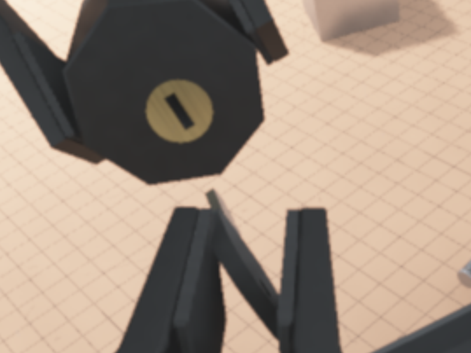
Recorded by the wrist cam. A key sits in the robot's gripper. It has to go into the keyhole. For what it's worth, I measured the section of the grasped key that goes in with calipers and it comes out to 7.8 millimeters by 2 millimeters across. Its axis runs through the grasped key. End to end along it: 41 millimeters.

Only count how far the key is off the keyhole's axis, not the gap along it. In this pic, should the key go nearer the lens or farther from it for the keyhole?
Nearer

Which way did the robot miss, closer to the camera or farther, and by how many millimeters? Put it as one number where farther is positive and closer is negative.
+10.0 mm

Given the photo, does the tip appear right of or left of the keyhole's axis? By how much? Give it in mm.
right, 4.4 mm

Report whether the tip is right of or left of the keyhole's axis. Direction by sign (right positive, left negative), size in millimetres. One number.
+4.4

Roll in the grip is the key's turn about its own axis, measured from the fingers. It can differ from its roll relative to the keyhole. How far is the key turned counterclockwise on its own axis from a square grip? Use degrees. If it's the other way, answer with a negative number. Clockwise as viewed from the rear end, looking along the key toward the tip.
+28

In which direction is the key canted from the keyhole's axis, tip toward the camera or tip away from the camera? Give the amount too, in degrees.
away, 2 deg

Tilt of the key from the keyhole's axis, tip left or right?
left

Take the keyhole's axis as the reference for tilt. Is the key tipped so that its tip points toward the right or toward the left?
Its tip points toward the left.

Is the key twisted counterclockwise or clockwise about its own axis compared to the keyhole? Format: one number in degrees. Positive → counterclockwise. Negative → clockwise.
+1

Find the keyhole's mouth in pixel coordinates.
(179, 111)

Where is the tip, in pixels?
(216, 199)

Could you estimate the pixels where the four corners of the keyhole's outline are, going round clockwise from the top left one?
(163, 98), (174, 92), (195, 124), (185, 130)

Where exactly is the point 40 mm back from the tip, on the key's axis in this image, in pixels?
(263, 306)

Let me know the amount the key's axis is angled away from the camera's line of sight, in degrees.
26 deg

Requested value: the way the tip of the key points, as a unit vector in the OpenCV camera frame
[-0.31, -0.50, 0.81]

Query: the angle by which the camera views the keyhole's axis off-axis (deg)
20 deg

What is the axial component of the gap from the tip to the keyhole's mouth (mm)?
23.3 mm

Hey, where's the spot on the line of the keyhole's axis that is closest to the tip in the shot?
(185, 155)

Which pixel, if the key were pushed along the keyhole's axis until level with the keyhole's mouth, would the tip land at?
(207, 152)

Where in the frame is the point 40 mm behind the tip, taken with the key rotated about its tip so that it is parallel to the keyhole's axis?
(240, 318)
